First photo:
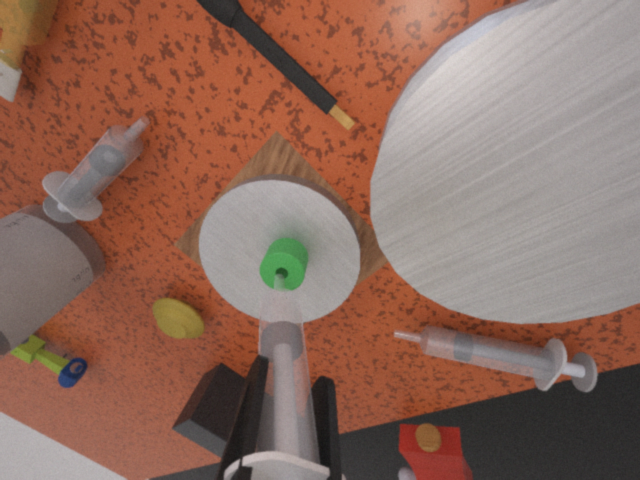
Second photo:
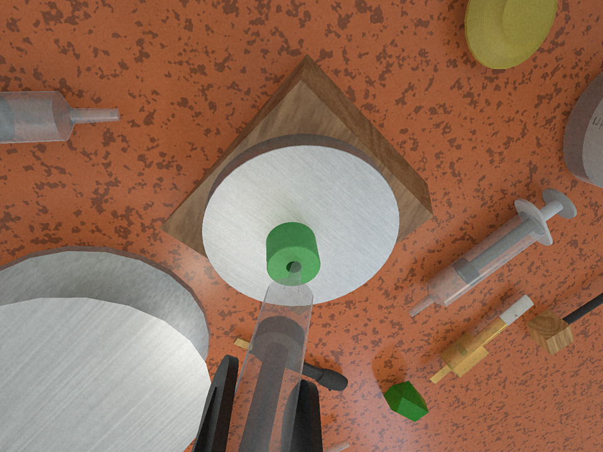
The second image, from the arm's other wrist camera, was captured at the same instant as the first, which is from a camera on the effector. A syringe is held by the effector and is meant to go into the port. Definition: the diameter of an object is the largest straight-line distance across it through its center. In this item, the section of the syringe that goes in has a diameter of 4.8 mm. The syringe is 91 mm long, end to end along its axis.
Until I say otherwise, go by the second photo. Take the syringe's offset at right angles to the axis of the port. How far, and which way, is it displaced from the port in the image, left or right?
1.2 mm right
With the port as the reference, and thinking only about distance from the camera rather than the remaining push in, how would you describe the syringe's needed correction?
Further from the camera
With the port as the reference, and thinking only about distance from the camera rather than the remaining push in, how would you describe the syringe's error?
Closer to the camera than the target
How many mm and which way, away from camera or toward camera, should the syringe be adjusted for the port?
1.4 mm away from the camera.
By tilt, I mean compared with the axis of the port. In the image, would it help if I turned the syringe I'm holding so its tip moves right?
No
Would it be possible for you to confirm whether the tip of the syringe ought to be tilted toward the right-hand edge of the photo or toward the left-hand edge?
It ought to be tilted toward the left-hand edge.
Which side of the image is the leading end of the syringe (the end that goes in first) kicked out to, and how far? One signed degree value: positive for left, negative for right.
-12°
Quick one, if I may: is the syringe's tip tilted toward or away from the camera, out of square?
Away
